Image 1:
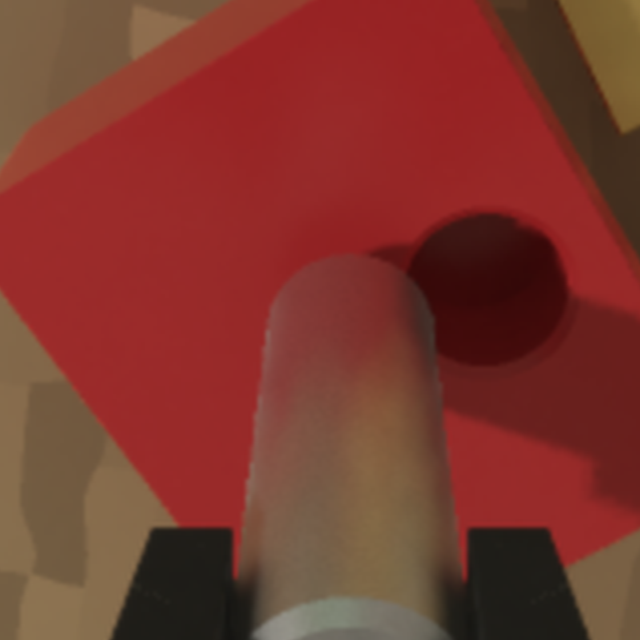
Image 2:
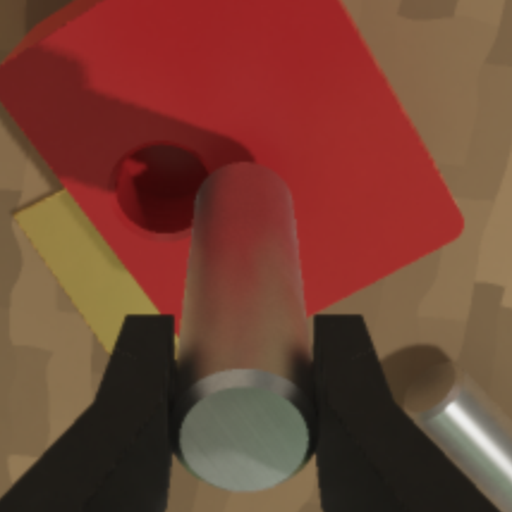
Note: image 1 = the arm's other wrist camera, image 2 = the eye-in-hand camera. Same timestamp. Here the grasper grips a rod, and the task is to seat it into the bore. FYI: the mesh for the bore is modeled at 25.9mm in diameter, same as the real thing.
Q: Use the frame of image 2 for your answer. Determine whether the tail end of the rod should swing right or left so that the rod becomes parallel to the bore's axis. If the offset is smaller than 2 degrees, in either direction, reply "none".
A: none
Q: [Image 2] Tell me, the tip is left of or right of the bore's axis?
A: Right
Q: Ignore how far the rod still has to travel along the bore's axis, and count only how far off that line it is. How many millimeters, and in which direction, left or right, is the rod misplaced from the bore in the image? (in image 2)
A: 21.1 mm, right
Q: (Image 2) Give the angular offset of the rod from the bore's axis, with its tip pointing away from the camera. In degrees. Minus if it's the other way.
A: 0.0
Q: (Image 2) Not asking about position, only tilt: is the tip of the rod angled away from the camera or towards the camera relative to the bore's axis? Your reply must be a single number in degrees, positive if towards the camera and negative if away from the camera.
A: 0.0
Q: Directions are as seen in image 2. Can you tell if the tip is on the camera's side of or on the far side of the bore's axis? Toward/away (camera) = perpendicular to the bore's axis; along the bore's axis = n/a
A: Camera's side
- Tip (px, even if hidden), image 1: [350, 326]
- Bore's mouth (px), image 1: [487, 295]
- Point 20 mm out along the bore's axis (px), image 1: [497, 347]
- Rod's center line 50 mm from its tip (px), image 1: [350, 487]
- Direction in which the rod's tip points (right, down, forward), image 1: [0.00, -0.40, 0.91]
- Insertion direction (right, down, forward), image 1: [0.00, -0.40, 0.91]
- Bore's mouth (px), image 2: [163, 192]
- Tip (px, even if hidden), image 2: [244, 204]
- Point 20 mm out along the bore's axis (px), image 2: [156, 224]
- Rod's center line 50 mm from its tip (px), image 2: [244, 301]
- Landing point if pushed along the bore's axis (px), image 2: [244, 189]
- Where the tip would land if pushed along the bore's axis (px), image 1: [350, 301]
